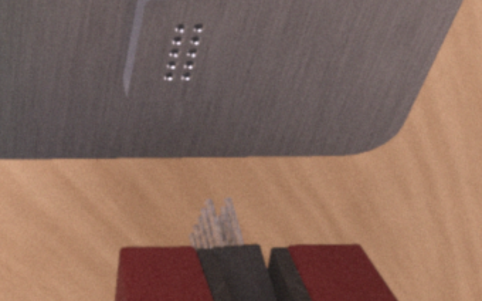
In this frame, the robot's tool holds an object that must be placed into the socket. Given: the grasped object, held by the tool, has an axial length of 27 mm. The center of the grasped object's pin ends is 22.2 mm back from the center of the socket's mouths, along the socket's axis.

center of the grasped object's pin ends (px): (209,217)
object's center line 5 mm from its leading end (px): (219,253)
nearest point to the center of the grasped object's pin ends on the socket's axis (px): (218,182)
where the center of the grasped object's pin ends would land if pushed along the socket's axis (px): (176,87)

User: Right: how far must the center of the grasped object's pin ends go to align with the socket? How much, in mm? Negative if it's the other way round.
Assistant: 2.3

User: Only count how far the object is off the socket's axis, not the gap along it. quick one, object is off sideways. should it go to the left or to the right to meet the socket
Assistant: to the right

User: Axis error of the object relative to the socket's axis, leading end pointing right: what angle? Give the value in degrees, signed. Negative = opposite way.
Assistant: -1

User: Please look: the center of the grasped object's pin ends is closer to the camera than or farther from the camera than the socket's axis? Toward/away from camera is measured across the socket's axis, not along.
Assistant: farther

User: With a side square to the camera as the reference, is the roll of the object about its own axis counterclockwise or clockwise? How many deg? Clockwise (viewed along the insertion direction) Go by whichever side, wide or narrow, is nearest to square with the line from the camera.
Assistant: clockwise, 18°

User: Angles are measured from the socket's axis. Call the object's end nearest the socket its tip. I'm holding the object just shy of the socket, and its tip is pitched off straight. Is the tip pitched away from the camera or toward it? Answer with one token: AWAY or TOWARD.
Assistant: TOWARD
